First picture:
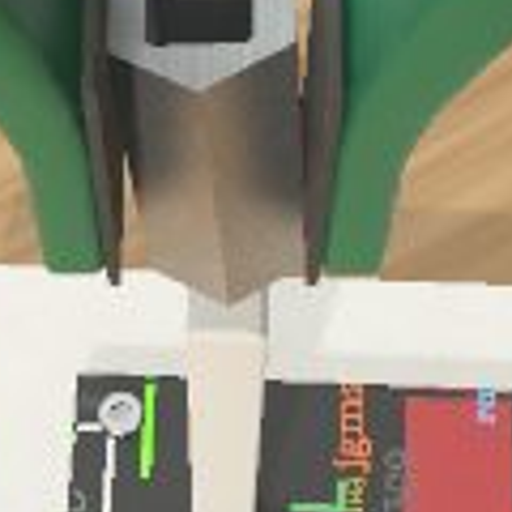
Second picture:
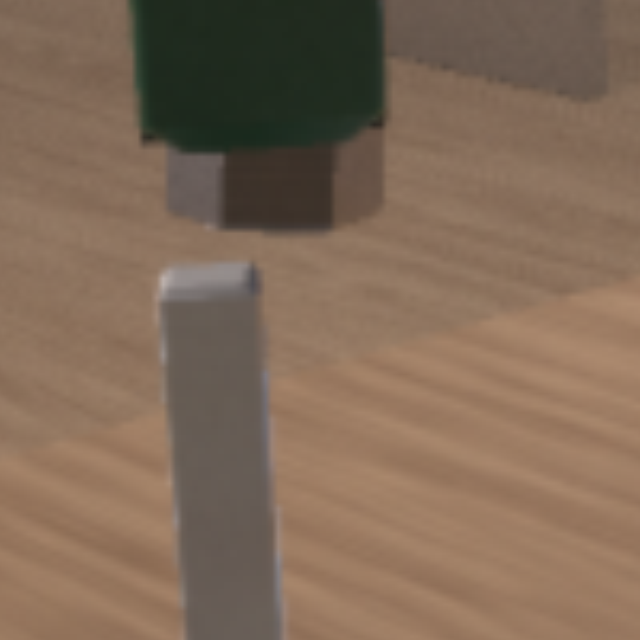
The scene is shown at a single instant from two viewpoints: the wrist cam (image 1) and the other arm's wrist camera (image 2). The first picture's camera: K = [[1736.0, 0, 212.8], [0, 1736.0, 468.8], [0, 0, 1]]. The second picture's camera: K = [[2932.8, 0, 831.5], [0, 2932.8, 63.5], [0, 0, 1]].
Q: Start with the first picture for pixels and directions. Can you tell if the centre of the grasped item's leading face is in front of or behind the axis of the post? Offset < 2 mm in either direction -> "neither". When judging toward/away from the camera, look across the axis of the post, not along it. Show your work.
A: The first picture: bottom at [229, 229], post at [228, 301]
The second picture: bottom at [274, 215], post at [208, 274]
Let g be the gap along the axis, d the offset away from the first picture's camera, and s the offset to the right in the first picture
s ≈ 0.0 mm
In the first picture it looks 5.5 mm out along the axis: 0.39 g + 0.92 d = 5.5
In the second picture it looks 3.4 mm out along the axis: 0.96 g - 0.01 d - 0.27 s = 3.4
Solving: g = 3.6 mm, d = 4.5 mm
Answer: Behind
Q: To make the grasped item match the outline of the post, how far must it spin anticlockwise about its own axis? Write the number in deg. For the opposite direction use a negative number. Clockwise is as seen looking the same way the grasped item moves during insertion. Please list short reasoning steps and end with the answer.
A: Across its bottom, its midline runs from [151, 232] to [307, 226]
Matched to the post, that would run from [152, 229] to [307, 229]
So it's rolled about 2° anticlockwise
Answer: -2
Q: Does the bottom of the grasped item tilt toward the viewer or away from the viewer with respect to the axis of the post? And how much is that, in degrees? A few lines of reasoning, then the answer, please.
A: If it were straight, the grasped item would be seen about 26° from end-on
It's seen about 31° from end-on
Its rear end leans 31 - 26 = 5° away from the viewer, so its bottom points toward the viewer
Answer: 5° toward
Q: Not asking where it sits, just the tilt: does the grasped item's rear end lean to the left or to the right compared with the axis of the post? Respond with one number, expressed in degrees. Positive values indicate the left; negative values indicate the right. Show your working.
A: Bottom at [229, 229]
20 mm back along its center line: [208, 73]
If it were straight, that would be at [231, 96]
The difference has a component of 23.6 px to the left
At about 15.24 px/mm, that's 23.6 / 15.24 = 1.5 mm
Its rear end leans asin(1.5 / 20) = 4° that way, so its bottom points to the right
Answer: 4
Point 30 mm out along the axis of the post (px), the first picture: [232, 107]
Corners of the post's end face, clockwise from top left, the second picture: [168, 266], [251, 260], [249, 283], [164, 289]
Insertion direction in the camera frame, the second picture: [0.03, 0.98, 0.22]
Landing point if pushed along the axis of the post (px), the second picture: [278, 269]
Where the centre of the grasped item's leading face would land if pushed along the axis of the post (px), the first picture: [228, 249]
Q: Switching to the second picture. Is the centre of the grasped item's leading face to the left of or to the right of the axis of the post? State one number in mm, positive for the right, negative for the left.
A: 4.4
